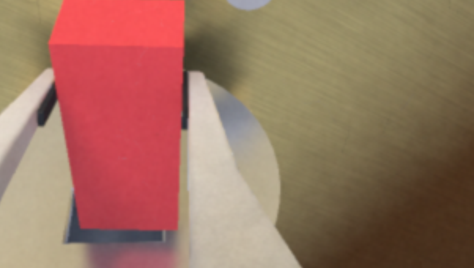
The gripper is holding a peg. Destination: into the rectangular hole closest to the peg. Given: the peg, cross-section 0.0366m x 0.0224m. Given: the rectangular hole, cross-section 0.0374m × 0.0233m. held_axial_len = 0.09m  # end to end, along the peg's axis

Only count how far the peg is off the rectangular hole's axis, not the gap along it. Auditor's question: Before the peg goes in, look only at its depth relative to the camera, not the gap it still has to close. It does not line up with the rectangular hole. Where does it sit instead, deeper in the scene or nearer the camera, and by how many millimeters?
Nearer the camera, 1.2 mm
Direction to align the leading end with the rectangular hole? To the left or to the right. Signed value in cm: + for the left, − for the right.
0.65
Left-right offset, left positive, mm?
-6.5 mm
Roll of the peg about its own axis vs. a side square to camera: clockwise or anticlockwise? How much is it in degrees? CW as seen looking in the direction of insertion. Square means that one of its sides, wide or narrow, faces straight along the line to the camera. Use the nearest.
8 degrees clockwise
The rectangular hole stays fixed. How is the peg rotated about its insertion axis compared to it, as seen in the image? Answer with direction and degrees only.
clockwise 2 degrees
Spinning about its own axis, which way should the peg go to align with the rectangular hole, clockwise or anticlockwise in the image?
It should go anticlockwise.
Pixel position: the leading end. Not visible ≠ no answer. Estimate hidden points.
[132, 203]
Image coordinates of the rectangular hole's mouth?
[116, 213]
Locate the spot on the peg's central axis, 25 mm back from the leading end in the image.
[129, 162]
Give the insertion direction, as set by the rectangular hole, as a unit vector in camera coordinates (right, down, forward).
[-0.03, 0.80, 0.60]
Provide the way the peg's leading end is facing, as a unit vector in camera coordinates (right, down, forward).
[-0.03, 0.80, 0.60]
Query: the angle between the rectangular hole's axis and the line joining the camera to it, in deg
33
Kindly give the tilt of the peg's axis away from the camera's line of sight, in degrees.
34
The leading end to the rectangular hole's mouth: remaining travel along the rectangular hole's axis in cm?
0.73 cm
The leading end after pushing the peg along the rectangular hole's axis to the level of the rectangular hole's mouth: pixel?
[132, 213]
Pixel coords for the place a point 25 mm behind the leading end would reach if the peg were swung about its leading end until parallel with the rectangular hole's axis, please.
[129, 162]
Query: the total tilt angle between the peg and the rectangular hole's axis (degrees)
0
